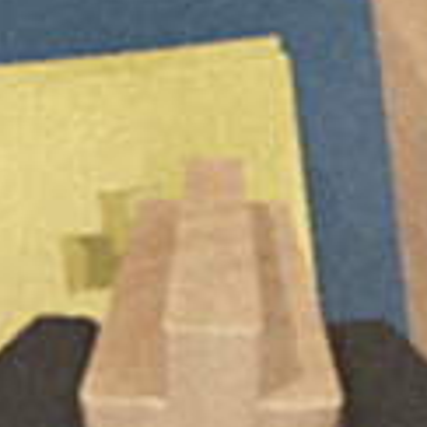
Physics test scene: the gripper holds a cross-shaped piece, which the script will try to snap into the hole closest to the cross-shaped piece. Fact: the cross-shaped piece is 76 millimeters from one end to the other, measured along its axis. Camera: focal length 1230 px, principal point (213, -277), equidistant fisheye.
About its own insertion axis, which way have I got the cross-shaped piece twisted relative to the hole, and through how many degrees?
Clockwise, through 8 degrees.

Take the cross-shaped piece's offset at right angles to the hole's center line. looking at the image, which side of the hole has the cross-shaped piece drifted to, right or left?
right

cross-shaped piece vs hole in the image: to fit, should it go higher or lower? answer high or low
low
